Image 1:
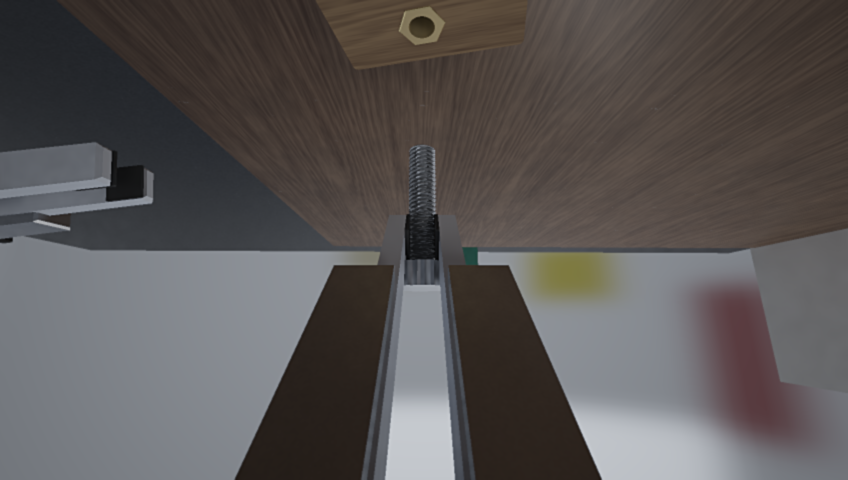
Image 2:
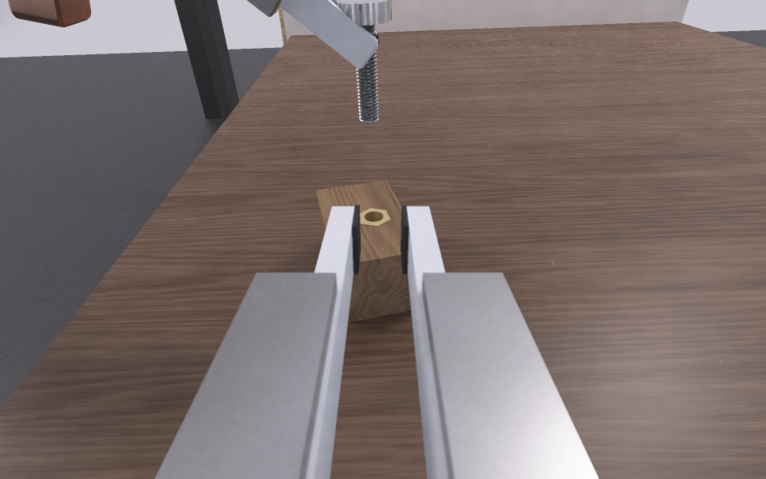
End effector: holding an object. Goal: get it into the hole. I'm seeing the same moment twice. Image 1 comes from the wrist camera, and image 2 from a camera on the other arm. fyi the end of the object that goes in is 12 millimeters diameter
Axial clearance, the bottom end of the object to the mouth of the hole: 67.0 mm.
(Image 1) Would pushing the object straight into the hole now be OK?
Yes. It's lined up and straight, so slide it straight in.
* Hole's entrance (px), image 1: (421, 27)
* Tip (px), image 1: (422, 150)
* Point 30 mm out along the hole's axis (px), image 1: (421, 79)
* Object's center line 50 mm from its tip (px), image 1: (422, 259)
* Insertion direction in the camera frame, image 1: [0.00, -0.97, 0.23]
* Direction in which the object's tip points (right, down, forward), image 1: [0.00, -0.97, 0.23]
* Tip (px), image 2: (369, 119)
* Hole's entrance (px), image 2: (373, 216)
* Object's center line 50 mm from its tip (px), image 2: (364, 26)
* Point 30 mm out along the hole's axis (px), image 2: (371, 176)
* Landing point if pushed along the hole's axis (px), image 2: (374, 216)
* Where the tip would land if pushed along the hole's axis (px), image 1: (422, 27)

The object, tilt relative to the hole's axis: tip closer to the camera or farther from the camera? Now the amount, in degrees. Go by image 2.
0°
